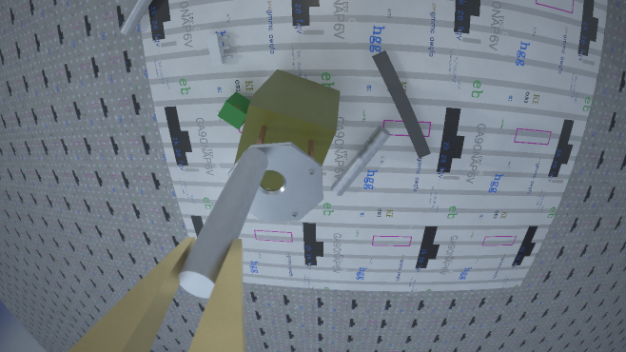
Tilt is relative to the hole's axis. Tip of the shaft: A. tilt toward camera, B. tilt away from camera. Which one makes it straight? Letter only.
B
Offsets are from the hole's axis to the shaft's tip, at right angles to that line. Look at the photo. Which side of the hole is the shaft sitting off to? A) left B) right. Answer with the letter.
A
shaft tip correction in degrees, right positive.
-7
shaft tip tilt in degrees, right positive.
7
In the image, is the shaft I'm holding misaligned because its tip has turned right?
Yes
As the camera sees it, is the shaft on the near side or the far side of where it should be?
the near side
